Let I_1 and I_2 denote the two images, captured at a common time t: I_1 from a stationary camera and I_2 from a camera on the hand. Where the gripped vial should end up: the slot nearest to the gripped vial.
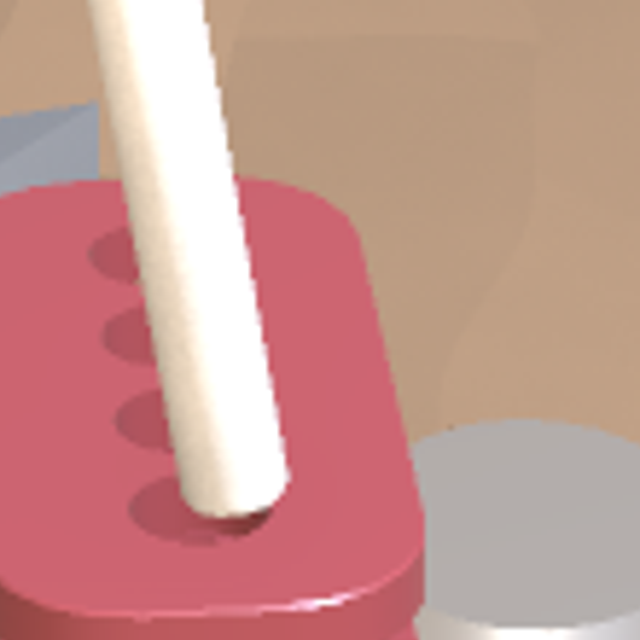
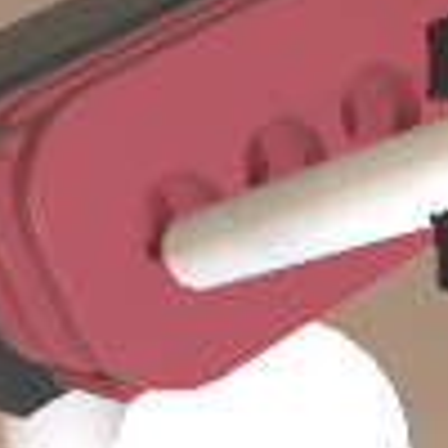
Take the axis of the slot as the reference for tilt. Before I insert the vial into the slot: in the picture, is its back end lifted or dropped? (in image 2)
Lifted
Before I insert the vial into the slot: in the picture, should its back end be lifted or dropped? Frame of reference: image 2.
Dropped
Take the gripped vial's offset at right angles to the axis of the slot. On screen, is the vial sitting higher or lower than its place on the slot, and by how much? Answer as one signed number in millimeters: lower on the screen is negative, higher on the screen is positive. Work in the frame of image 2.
-3.6 mm
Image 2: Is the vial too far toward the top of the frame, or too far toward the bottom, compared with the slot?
Too far toward the bottom
